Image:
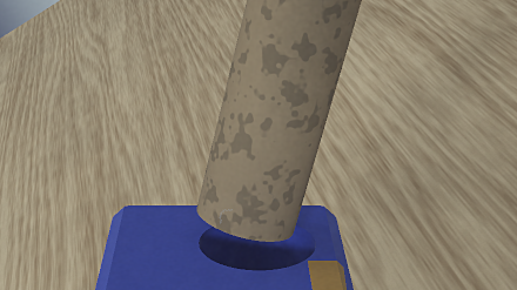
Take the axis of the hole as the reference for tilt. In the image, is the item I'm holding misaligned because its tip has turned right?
No
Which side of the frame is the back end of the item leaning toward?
Right
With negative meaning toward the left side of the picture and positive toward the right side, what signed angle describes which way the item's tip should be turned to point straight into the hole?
+13.3°
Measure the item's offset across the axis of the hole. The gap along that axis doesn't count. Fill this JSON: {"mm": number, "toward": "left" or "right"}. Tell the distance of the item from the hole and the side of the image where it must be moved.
{"mm": 2, "toward": "right"}
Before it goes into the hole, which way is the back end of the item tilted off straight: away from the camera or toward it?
The back end is tilted 4.0° away from the camera.
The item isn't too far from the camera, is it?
Yes, it is.
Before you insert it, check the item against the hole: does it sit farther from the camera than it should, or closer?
Farther
